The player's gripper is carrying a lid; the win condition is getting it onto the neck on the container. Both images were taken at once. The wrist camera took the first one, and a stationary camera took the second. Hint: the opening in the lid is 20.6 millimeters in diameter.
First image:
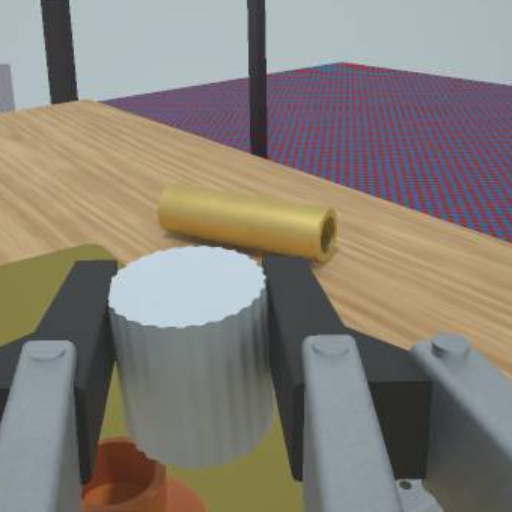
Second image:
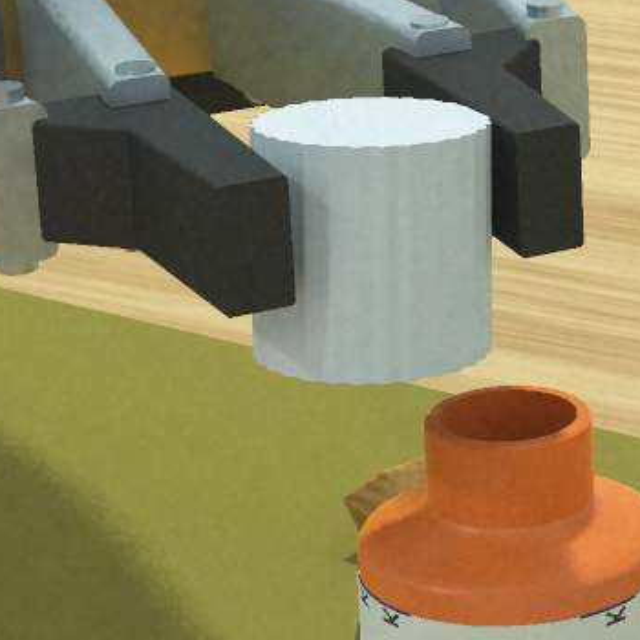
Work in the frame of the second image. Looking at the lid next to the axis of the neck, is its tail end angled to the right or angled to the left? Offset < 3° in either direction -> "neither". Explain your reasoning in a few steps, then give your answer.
Lower end at (373, 349)
20 mm back along its center line: (371, 170)
If it were straight, that would be at (365, 173)
The difference has a component of 5.6 px to the right
At about 9.33 px/mm, that's 5.6 / 9.33 = 0.6 mm
Its tail end leans asin(0.6 / 20) = 2° that way, so its lower end points to the left
Answer: neither
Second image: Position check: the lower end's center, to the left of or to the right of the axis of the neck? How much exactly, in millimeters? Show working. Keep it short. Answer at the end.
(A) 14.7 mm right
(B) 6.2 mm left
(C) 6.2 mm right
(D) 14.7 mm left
Lower end at (373, 349), neck at (508, 415)
Gap along the axis ≈ 11.1 mm
Pushed straight on, it lands at (377, 444)
Its miss has a component of 132.2 px to the left
Scale that way ≈ 9.02 px/mm
Offset = 132.2 / 9.02 = 14.7 mm
Answer: D
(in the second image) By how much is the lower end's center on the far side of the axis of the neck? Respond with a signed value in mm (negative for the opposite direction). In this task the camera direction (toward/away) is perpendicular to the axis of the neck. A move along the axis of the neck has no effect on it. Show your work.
The second image: lower end at (373, 349), neck at (508, 415)
The first image: lower end at (200, 412), neck at (112, 471)
Let g be the gap along the axis, d the offset away from the second image's camera, and s the offset to the right in the second image
s ≈ -14.7 mm
In the second image it looks 7.8 mm out along the axis: 0.93 g + 0.37 d + 0.01 s = 7.8
In the first image it looks 7.1 mm out along the axis: 0.77 g - 0.55 d + 0.34 s = 7.1
Solving: g = 11.1 mm, d = -6.4 mm
Answer: -6.4
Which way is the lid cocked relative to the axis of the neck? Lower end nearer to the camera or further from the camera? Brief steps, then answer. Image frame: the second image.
If it were straight, the lid would be seen about 70° from end-on
It's seen about 74° from end-on
Its tail end leans 74 - 70 = 4° further from the camera, so its lower end points nearer to the camera
Answer: Nearer
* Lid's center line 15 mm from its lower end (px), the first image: (191, 337)
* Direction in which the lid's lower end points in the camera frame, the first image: [0.10, 0.94, 0.32]
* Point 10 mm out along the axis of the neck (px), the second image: (505, 331)
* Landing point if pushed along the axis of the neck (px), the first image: (202, 466)
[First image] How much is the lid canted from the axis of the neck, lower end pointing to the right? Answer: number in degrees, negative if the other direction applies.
3
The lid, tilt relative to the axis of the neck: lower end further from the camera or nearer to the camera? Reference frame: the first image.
Further
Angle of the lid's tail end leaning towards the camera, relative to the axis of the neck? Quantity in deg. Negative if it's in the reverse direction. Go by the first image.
3
